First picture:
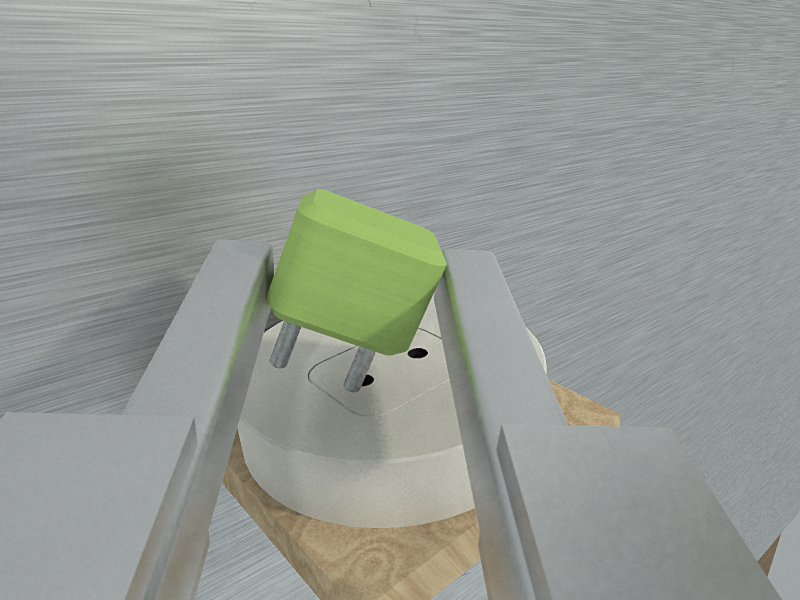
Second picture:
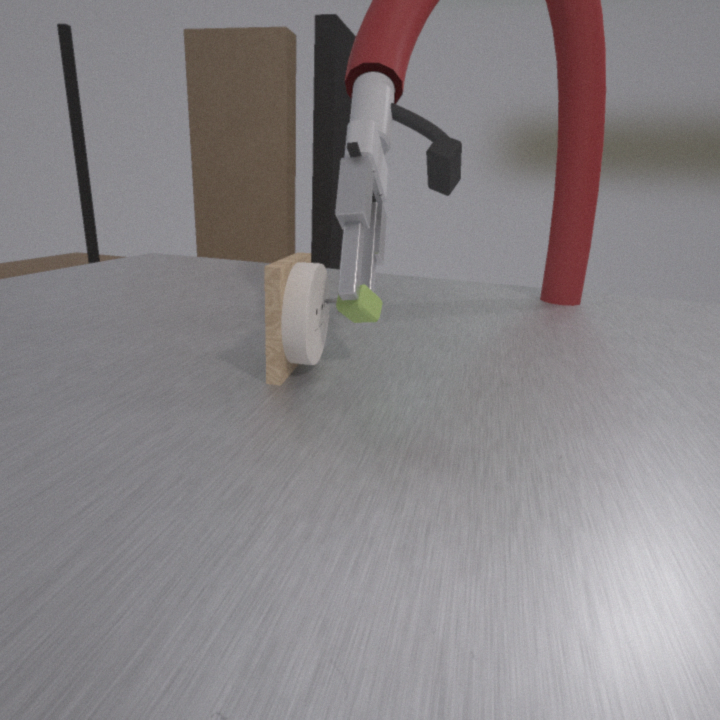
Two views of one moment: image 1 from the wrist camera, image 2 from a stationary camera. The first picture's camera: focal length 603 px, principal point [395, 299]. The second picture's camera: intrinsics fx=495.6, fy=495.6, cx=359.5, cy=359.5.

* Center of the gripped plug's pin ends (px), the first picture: [314, 376]
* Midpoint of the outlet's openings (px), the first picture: [391, 366]
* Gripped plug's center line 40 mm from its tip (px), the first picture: [373, 229]
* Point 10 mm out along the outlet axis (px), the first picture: [388, 333]
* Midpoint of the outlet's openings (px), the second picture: [319, 309]
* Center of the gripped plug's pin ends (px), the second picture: [332, 305]
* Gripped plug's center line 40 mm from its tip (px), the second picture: [370, 303]
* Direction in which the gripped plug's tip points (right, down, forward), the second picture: [-0.83, -0.01, 0.56]
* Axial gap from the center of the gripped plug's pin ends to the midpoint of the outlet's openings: 6 mm
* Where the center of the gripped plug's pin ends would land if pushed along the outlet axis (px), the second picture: [325, 305]
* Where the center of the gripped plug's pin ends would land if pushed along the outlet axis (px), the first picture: [317, 398]
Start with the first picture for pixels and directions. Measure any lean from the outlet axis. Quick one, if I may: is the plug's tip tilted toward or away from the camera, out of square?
Toward
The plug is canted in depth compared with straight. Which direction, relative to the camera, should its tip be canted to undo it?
Away from the camera
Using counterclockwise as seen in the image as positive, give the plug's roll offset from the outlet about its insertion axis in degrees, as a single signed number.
-37
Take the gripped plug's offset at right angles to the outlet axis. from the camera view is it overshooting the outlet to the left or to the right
to the left
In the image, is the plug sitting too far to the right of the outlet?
No
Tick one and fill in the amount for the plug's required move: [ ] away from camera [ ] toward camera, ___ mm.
Away from camera, 11 mm
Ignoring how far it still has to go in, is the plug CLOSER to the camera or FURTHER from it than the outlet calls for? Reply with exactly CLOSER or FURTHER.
CLOSER
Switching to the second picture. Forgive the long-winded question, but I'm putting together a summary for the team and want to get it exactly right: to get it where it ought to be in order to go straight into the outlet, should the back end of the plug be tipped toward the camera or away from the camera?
Away
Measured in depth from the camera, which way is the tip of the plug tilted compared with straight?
Away from the camera
